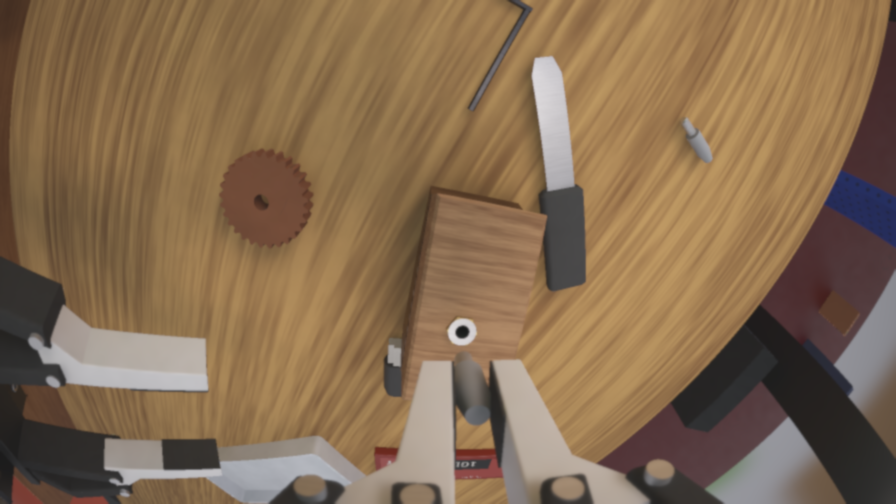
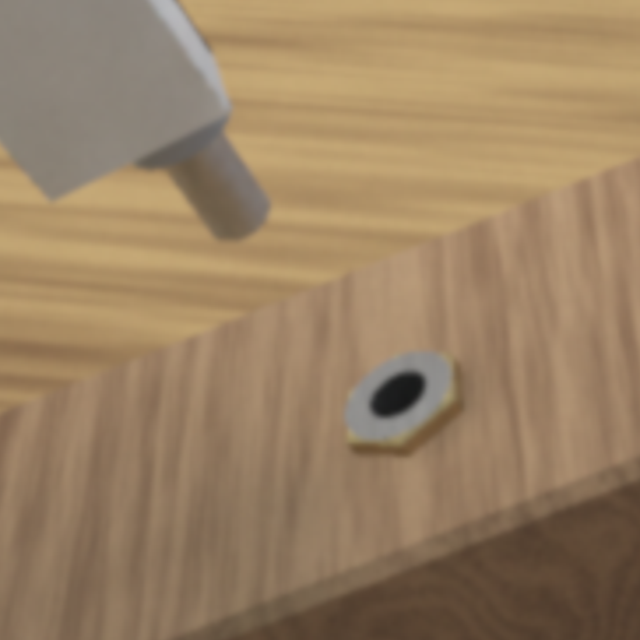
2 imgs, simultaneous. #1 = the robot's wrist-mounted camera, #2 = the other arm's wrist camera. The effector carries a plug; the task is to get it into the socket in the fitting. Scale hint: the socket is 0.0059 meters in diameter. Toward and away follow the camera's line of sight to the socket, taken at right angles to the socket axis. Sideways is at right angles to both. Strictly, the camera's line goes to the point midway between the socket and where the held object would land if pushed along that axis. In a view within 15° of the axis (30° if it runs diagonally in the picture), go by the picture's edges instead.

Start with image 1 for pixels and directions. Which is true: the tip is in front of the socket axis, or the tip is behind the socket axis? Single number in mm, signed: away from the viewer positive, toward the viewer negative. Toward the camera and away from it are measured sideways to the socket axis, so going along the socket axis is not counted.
-2.9
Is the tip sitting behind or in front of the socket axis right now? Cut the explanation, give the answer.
In front
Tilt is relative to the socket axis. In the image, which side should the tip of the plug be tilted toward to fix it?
Left
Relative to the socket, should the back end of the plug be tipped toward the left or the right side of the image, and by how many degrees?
Toward the right side, 3 degrees
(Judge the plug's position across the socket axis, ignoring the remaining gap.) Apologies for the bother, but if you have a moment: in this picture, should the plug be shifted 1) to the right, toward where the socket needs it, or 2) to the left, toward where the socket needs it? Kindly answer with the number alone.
1
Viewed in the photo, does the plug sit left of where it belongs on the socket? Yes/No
Yes
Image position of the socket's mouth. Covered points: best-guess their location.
[462, 332]
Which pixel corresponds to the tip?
[462, 358]
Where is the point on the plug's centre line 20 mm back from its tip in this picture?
[471, 390]
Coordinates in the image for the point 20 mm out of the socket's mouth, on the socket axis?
[472, 352]
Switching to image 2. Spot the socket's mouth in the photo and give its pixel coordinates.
[398, 394]
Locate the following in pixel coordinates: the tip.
[245, 223]
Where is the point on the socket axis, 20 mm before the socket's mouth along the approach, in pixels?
[294, 245]
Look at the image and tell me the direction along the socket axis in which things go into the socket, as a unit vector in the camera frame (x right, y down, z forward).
[0.33, 0.72, 0.61]
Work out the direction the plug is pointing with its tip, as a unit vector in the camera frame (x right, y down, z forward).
[0.30, 0.70, 0.65]
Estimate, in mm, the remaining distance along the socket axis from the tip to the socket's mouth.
26.8 mm
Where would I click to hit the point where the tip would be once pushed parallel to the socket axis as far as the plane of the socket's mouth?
[392, 429]
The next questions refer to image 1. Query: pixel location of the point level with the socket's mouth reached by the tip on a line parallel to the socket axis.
[451, 329]
